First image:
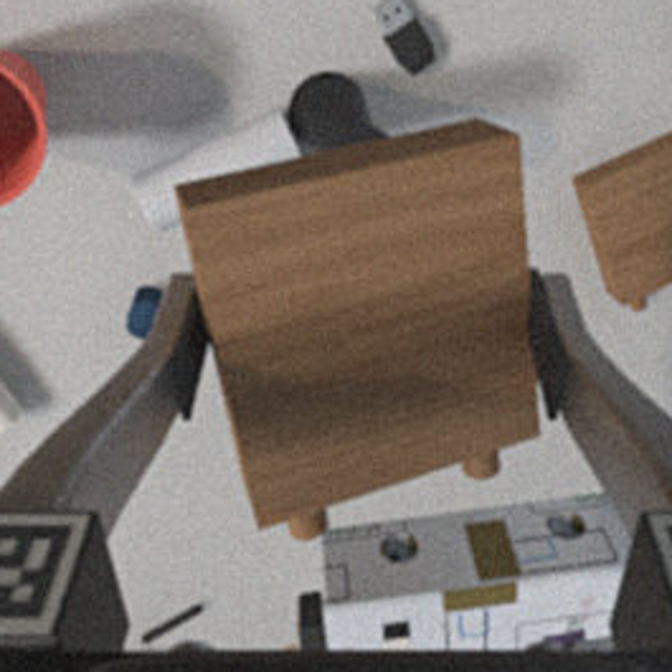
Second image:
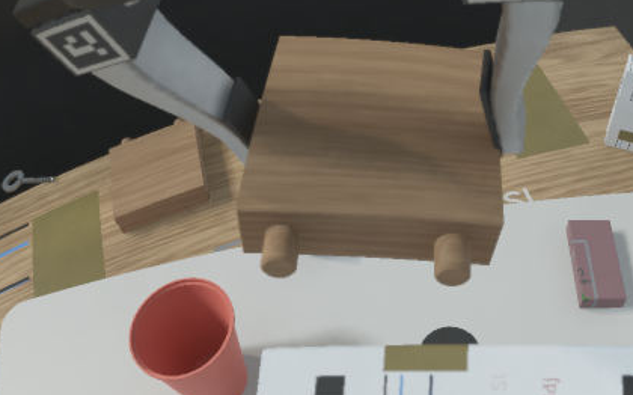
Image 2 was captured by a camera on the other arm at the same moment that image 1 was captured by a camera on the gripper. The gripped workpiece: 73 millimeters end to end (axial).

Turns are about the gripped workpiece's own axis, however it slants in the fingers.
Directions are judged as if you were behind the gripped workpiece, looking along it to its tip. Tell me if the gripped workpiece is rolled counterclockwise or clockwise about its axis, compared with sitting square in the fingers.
Counterclockwise

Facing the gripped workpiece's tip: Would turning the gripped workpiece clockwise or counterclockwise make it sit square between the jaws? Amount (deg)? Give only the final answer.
18.9° counterclockwise

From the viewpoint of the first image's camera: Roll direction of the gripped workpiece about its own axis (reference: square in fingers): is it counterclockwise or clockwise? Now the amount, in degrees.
18.9° counterclockwise

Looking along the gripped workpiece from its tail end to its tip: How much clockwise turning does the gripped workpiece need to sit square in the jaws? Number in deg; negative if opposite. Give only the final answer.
+18.9
